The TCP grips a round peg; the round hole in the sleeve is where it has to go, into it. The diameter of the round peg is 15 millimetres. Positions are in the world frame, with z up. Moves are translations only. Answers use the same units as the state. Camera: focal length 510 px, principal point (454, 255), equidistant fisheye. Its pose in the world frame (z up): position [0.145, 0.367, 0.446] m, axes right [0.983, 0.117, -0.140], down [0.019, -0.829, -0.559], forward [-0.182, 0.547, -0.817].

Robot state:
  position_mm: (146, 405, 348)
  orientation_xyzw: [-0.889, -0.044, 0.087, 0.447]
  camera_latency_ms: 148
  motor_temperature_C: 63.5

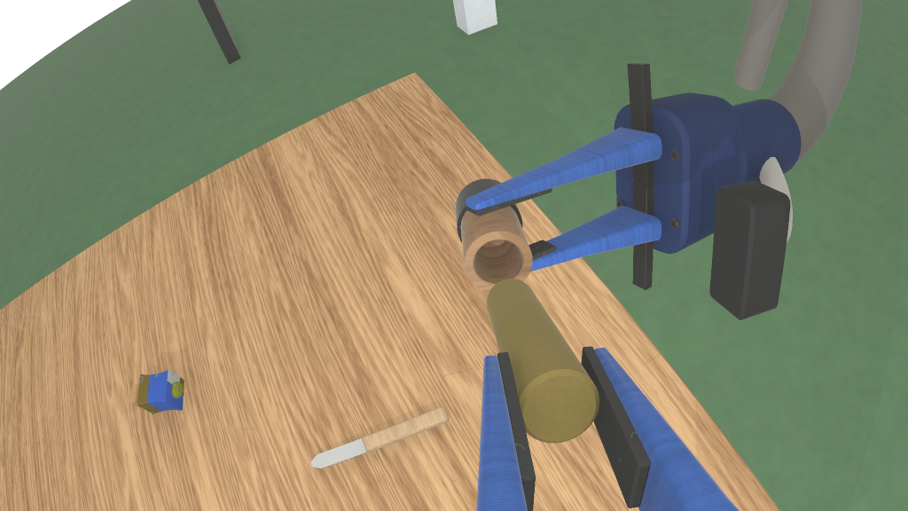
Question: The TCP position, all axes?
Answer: (146, 405, 348)
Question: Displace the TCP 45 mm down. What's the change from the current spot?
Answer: (0, 0, -45)
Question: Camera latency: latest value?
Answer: 148 ms
